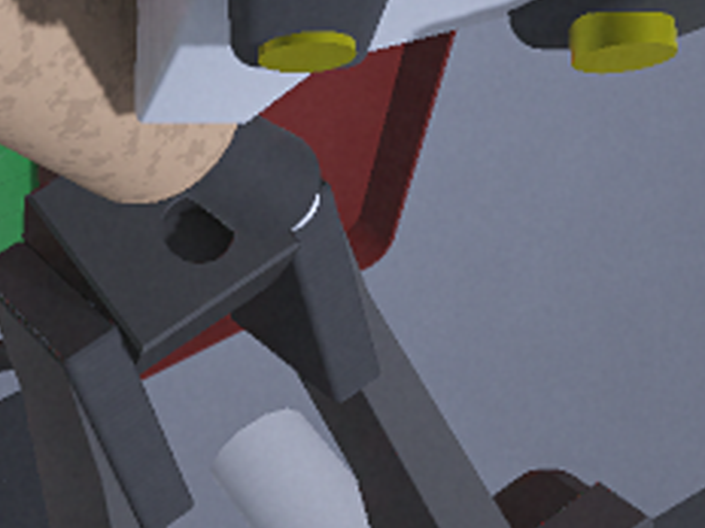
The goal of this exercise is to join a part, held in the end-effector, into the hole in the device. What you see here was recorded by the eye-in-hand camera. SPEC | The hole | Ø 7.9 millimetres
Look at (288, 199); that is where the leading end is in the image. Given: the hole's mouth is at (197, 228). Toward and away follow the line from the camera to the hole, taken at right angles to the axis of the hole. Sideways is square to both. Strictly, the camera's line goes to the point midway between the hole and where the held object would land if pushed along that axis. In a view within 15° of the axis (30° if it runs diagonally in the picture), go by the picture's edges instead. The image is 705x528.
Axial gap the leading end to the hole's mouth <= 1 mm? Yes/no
No
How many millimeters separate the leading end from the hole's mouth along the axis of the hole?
20.1 mm
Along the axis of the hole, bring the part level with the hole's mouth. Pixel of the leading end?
(249, 259)
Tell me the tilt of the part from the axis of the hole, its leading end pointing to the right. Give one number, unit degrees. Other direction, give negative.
27
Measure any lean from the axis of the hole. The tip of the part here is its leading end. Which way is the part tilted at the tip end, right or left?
Right
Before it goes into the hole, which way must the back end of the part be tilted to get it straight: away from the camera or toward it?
The back end must be tilted 20° away from the camera.
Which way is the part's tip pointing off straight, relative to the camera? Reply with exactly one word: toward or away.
away
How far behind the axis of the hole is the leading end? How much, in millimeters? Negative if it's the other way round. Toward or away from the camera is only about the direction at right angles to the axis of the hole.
-0.4
